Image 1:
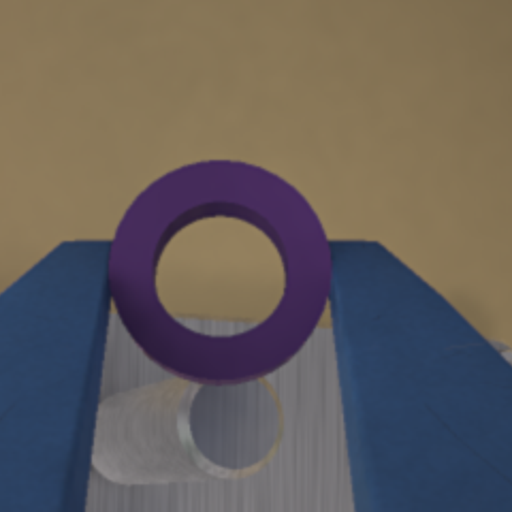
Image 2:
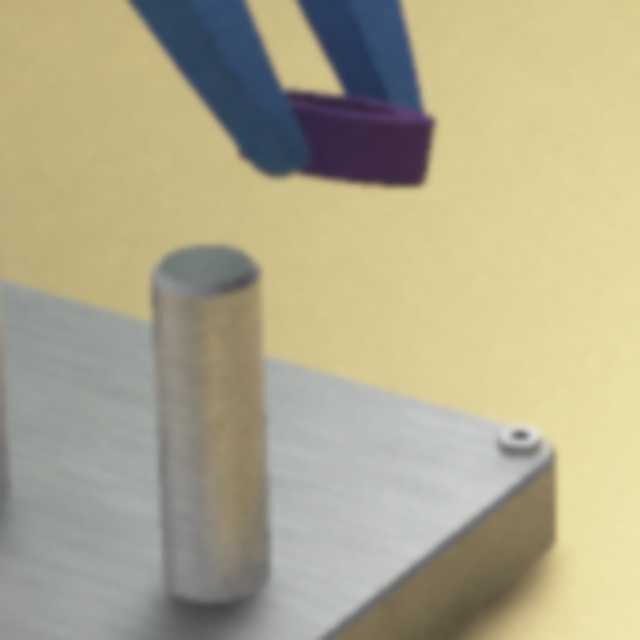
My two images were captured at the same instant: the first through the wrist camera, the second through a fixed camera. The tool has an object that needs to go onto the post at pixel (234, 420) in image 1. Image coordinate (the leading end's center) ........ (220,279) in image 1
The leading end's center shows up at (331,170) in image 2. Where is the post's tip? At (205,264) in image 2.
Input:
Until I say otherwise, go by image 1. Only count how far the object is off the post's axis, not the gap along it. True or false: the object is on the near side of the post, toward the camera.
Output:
True
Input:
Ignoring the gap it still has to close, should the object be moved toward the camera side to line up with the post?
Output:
No
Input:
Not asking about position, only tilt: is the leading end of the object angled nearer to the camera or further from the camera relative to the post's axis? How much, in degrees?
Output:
20° further
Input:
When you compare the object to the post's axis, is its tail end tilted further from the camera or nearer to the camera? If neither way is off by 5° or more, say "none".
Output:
nearer
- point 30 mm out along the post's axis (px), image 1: (346,401)
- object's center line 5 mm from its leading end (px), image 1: (220,272)
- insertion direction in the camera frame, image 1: [-0.35, 0.19, 0.92]
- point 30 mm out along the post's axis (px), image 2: (196,34)
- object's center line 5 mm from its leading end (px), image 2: (338,128)
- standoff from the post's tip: 13 mm
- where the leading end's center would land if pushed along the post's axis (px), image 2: (334,269)
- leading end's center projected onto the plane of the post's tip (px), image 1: (181,297)
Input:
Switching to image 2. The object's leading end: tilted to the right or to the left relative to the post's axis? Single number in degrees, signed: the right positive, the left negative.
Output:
-11
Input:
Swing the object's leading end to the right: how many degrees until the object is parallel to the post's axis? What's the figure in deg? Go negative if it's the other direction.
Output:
11
